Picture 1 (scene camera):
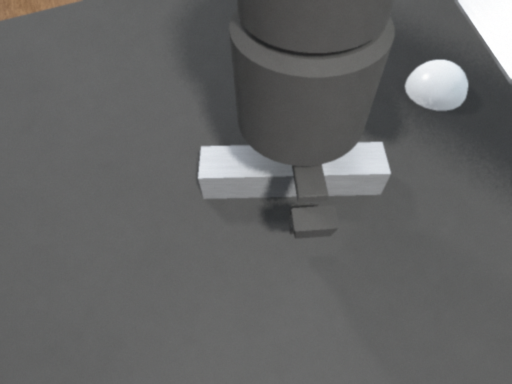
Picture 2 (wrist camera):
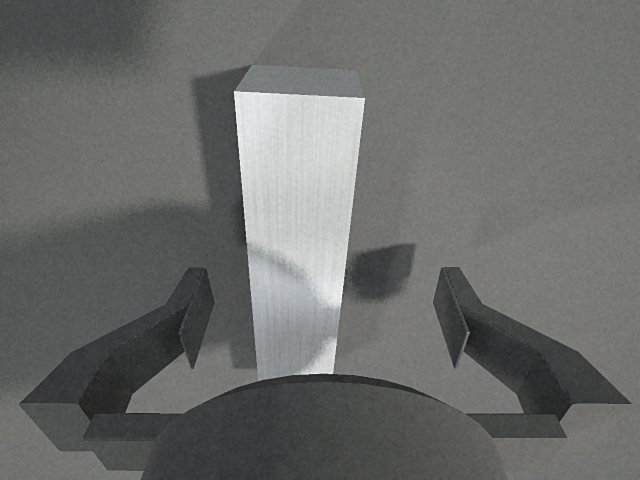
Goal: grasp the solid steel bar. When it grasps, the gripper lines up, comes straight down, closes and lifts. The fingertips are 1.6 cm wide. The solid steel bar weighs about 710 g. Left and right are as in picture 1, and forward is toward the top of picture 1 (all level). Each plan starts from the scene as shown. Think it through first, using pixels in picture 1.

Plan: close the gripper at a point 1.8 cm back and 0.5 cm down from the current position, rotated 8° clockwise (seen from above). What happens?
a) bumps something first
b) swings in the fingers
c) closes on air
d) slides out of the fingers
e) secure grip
Open fingertips: (293, 254) and (294, 160)
Their height above the table: 1.1 cm
Way in: a finger hits the solid steel bar at (284, 147).
Answer: a

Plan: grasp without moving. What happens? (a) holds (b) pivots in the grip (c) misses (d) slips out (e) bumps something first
Open fingertips: (287, 137) and (301, 225)
Their height above the table: 1.6 cm
Way in: clear.
The fingers overlap it by 0.9 cm from their tips.
Width at the pads: 2.7 cm
Once gripped, the pads press on it head-on.
Weight: about 710 g
Center of mass: (291, 170), 0.1 cm horizontally from the middle of where it's gripped
The pads can hold that.
Answer: a

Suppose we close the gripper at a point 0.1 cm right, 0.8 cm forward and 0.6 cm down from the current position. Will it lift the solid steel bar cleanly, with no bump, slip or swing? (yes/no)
Open fingertips: (287, 134) and (300, 218)
Their height above the table: 1.0 cm
Way in: clear.
The fingers overlap it by 1.5 cm from their tips.
Width at the pads: 2.8 cm
Once gripped, the pads press on it head-on.
Weight: about 710 g
Center of mass: (291, 170), 0.2 cm horizontally from the middle of where it's gripped
The pads can hold that.
Answer: yes
